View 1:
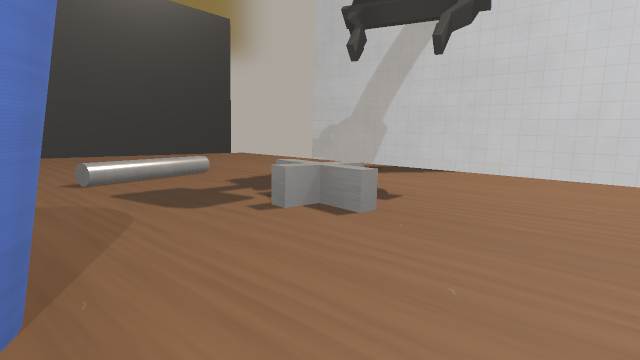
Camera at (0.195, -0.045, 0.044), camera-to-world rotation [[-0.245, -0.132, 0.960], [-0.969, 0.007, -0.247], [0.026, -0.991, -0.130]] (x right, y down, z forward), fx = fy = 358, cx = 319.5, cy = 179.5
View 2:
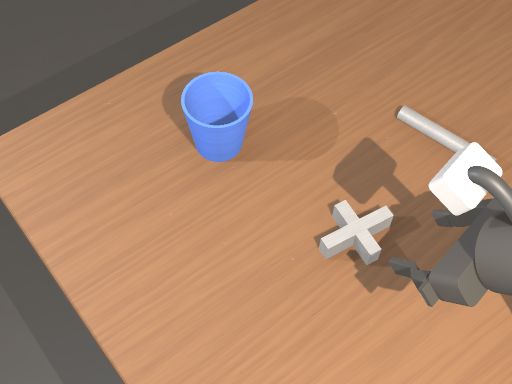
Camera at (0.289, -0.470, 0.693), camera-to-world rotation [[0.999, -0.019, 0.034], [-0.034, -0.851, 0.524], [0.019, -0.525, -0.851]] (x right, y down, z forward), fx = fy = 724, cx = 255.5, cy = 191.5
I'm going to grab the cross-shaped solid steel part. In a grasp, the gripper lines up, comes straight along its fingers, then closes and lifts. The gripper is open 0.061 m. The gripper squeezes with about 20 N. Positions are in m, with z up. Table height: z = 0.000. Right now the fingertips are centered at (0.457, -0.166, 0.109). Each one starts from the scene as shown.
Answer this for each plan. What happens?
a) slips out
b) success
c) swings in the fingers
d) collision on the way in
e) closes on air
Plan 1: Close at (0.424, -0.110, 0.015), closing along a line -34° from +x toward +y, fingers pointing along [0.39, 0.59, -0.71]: b
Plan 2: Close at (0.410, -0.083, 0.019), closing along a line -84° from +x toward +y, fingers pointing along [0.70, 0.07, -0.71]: d
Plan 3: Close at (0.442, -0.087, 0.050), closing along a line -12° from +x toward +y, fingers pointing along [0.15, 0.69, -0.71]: e
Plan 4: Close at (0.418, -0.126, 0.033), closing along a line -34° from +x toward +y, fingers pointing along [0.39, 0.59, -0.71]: e
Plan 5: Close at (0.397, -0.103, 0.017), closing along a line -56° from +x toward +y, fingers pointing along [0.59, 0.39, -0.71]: b
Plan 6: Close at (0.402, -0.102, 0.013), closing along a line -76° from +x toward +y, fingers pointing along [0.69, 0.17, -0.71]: b
